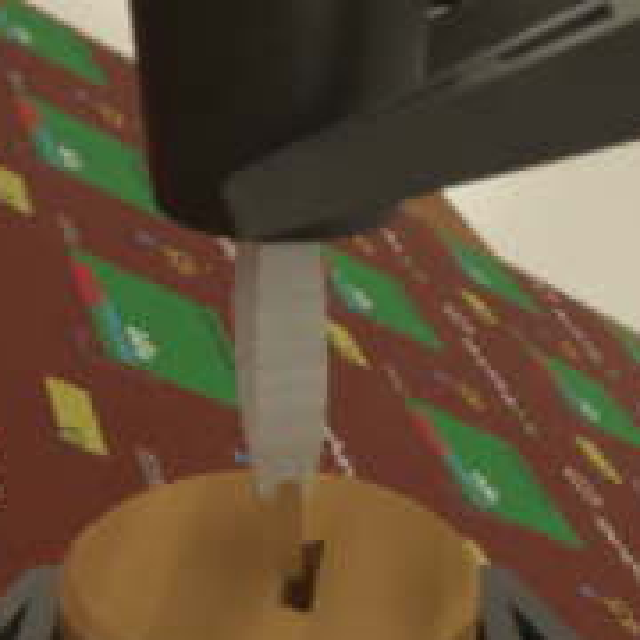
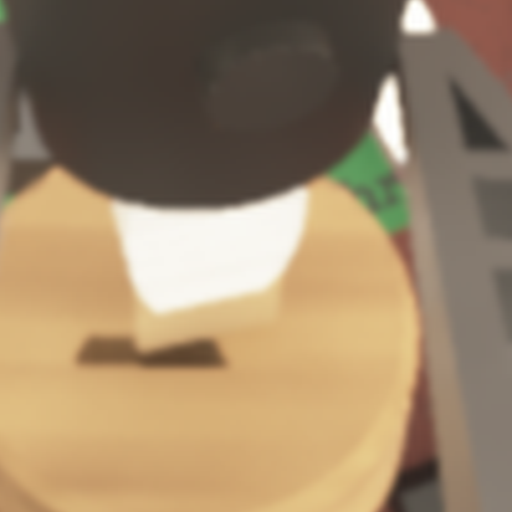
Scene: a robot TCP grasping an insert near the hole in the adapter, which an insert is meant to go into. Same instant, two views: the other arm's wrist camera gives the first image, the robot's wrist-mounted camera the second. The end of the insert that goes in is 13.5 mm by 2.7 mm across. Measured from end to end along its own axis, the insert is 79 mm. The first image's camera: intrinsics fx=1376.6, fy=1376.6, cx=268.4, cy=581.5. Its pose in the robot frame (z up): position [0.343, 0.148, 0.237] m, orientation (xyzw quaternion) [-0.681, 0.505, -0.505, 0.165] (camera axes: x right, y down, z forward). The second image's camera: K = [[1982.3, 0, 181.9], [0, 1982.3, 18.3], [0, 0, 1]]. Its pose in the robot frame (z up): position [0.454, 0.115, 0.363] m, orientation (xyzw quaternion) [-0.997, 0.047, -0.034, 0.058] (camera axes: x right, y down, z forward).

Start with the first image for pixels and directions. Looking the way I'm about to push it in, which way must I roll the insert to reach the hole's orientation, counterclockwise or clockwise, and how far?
Clockwise, 16°.

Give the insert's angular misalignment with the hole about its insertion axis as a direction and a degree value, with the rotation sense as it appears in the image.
anticlockwise 16 deg

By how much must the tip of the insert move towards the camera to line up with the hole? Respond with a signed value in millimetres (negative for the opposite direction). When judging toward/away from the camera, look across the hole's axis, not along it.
+5.1

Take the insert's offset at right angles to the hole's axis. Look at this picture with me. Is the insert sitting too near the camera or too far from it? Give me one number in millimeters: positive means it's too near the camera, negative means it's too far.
-5.1 mm
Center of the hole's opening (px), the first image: (301, 574)
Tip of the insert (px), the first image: (278, 548)
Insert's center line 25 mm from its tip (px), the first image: (278, 319)
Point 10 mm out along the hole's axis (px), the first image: (302, 486)
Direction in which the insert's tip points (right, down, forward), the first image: [0.01, 0.85, 0.52]
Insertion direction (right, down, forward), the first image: [0.01, 0.85, 0.52]
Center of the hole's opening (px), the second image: (151, 351)
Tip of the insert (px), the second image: (204, 324)
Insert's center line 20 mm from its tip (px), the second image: (206, 206)
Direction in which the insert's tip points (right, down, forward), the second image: [0.00, 0.62, 0.78]
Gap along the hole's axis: 0.2 mm
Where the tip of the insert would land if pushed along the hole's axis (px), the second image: (204, 325)
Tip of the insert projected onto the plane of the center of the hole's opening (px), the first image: (278, 549)

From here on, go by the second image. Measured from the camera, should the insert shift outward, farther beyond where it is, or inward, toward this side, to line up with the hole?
Inward

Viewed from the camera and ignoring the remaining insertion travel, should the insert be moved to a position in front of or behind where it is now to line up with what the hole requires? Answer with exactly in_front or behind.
in_front
